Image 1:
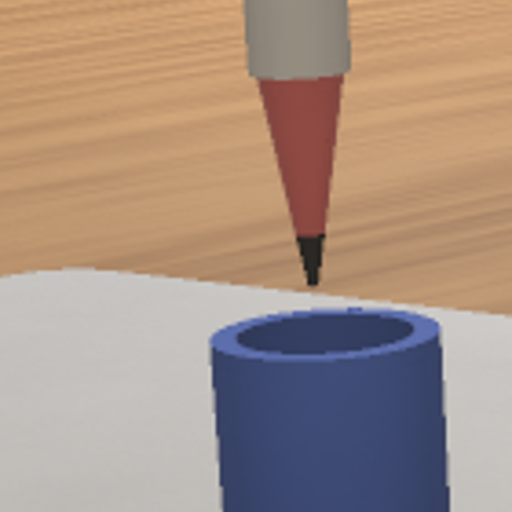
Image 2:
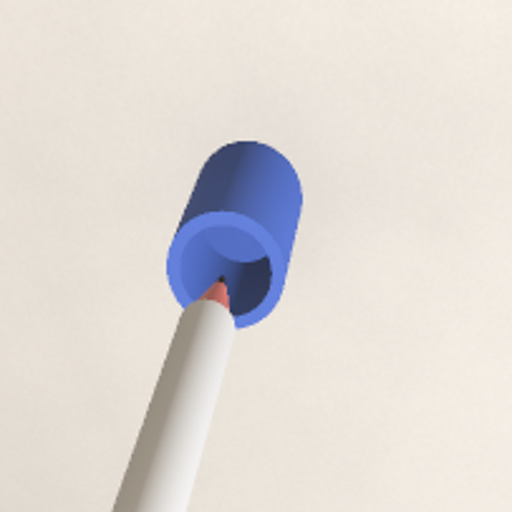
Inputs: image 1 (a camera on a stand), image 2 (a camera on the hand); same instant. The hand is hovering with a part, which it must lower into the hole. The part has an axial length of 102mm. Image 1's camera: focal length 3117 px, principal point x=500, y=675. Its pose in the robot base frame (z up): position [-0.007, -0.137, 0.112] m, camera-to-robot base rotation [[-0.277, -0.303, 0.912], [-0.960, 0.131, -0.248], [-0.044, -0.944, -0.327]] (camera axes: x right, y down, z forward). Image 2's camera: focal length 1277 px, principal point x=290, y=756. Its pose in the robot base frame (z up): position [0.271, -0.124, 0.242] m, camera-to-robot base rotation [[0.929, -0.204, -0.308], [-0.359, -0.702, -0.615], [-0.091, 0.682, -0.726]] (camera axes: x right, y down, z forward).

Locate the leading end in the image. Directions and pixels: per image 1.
x=313, y=285
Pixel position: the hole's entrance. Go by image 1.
x=325, y=333
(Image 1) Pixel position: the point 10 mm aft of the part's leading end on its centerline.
x=305, y=152
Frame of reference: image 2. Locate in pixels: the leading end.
x=222, y=278
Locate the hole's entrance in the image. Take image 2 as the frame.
x=225, y=272
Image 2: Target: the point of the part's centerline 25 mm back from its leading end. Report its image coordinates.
x=197, y=357
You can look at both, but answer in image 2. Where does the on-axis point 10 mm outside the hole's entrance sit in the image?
x=216, y=301
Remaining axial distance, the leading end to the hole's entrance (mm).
3.7 mm
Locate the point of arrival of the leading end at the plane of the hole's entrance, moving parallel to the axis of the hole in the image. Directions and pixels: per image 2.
x=225, y=267
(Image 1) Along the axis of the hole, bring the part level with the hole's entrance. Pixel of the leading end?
x=316, y=333
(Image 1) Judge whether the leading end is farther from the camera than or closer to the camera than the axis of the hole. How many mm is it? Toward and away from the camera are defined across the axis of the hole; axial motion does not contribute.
0.1 mm farther
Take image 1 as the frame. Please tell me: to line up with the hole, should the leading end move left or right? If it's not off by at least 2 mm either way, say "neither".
neither
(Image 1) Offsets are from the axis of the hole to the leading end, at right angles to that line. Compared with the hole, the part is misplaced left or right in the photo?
Left
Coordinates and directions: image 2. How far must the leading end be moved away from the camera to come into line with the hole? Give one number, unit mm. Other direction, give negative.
0.6
